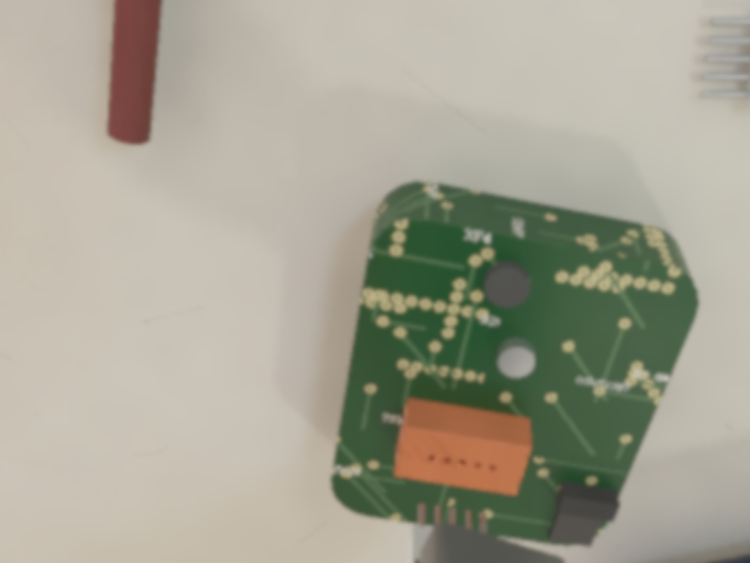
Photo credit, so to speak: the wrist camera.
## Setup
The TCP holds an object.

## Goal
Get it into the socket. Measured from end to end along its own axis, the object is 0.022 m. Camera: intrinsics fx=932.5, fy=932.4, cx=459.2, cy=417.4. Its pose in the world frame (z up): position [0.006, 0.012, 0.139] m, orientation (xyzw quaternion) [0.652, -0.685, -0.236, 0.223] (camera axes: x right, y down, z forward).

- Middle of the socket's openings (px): (462, 463)
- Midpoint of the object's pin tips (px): (452, 510)
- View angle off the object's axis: 39 degrees
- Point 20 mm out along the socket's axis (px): (462, 551)
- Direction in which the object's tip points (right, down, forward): [-0.03, -0.55, 0.84]
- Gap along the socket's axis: 0.0056 m
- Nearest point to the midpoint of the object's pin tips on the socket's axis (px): (462, 486)
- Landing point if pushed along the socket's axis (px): (452, 487)
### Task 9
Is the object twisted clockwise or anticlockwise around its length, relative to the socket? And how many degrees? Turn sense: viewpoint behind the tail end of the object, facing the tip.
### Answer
0 degrees
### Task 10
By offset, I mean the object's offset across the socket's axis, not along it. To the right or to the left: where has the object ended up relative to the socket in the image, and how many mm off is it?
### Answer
To the left, 1.5 mm
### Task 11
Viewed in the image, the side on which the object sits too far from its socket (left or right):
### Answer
Left
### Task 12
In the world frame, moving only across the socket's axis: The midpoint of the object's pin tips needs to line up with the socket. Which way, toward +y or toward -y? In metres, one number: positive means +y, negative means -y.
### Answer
-0.0018
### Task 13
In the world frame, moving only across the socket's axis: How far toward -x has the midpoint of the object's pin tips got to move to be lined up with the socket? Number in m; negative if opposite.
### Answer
-0.0053
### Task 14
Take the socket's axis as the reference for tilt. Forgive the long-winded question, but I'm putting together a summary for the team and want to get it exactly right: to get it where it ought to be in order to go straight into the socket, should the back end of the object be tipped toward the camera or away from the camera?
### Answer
Away
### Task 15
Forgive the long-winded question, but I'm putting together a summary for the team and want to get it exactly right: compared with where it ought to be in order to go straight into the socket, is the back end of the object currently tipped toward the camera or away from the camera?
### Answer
Toward
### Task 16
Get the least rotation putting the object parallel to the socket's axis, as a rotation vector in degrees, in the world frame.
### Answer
[-2, -5, 0]
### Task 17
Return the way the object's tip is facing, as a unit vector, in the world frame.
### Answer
[-0.08, 0.04, -1.00]
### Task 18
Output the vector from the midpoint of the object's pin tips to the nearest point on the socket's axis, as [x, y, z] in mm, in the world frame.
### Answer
[5.3, -1.8, 0.0]
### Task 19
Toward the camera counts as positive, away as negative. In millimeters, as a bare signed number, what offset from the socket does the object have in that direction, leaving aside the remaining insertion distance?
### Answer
-5.4
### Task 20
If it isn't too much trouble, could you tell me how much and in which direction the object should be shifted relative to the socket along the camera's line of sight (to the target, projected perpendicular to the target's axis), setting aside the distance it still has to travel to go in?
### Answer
5.4 mm toward the camera
